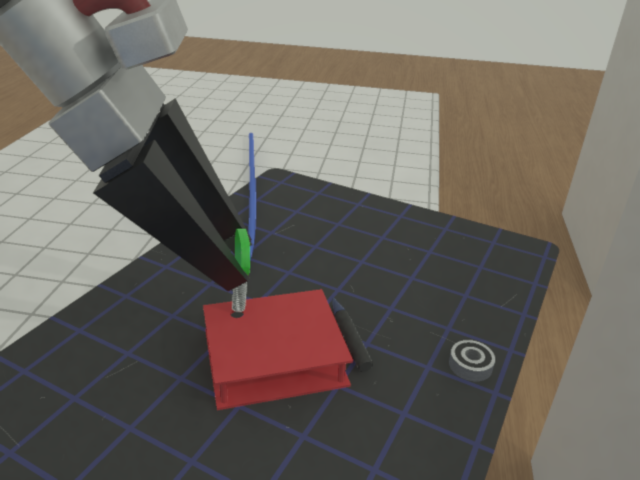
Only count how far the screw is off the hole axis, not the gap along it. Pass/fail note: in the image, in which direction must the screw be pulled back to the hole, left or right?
Left

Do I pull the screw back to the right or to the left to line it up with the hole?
left

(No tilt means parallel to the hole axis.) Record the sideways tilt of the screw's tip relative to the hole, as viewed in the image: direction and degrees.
Left, 6°

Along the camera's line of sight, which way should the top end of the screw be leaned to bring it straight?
Toward the camera

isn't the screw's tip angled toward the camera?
yes

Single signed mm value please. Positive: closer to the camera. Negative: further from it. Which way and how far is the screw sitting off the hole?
-3.8

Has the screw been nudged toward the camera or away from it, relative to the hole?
Away from it
